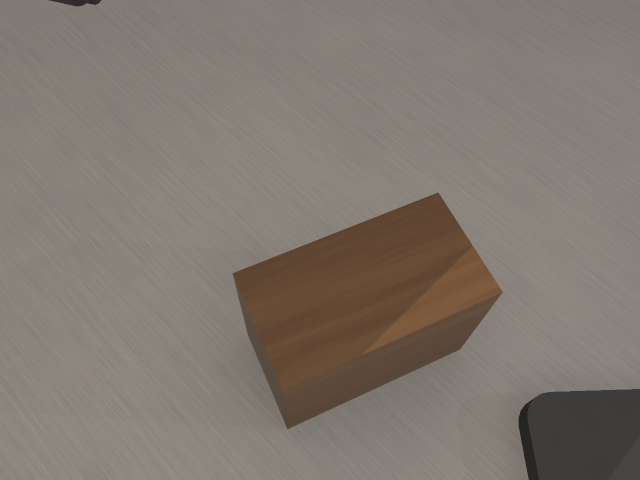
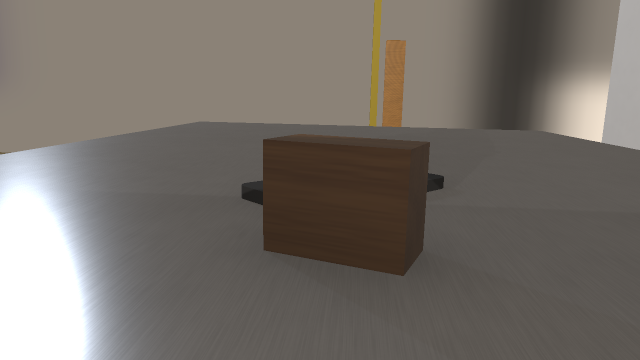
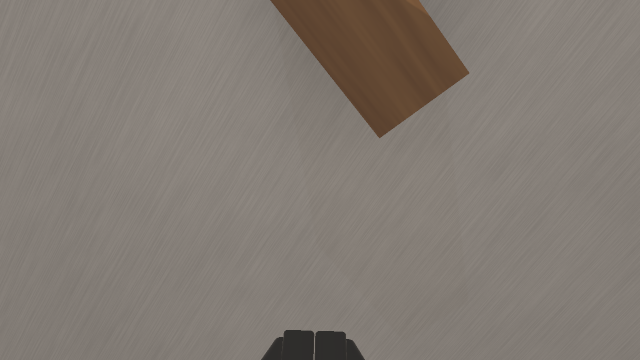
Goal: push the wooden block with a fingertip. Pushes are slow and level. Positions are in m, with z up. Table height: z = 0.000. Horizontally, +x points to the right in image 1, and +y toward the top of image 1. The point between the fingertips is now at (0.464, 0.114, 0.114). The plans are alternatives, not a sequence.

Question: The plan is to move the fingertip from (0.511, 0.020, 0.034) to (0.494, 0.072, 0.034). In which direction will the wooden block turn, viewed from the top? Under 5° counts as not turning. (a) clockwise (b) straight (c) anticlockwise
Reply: a

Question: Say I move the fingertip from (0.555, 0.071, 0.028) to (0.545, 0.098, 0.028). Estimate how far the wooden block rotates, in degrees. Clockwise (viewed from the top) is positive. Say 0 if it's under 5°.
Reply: -28

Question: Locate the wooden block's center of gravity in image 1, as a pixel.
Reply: (359, 315)
